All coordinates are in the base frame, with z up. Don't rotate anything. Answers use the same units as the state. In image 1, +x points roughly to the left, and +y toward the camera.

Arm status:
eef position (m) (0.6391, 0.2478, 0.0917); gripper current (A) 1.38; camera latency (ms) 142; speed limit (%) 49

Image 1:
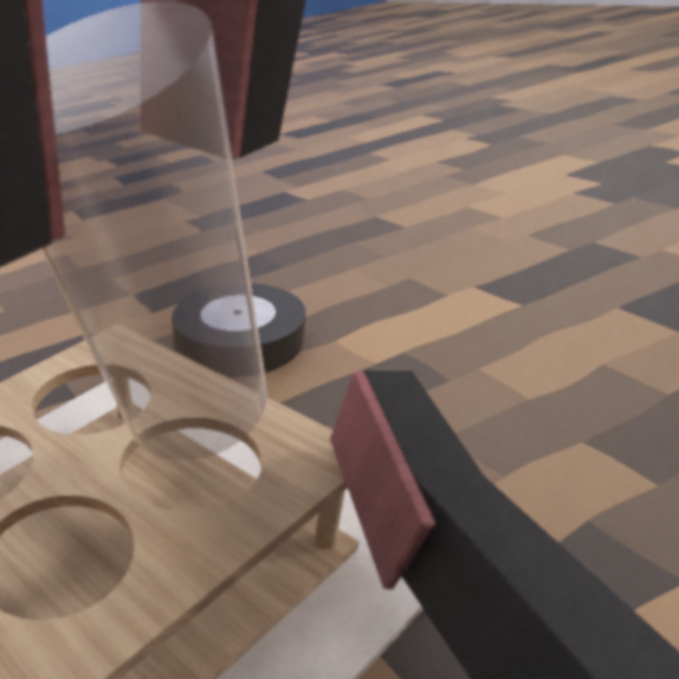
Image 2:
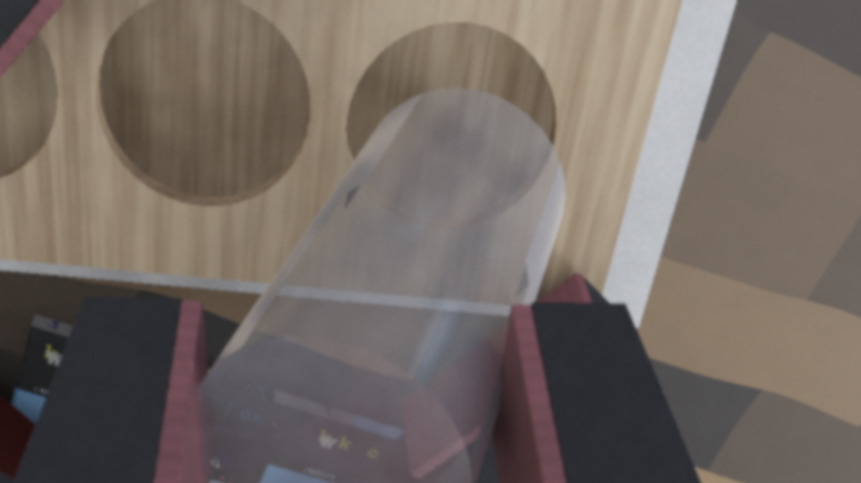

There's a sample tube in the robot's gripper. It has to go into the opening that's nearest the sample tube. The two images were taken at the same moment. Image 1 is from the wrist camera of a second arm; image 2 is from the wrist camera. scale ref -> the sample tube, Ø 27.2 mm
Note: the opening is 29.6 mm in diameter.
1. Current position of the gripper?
(0.6391, 0.2478, 0.0917)
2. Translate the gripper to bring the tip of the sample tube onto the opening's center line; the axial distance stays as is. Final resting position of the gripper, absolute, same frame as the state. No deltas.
(0.6407, 0.2465, 0.0917)
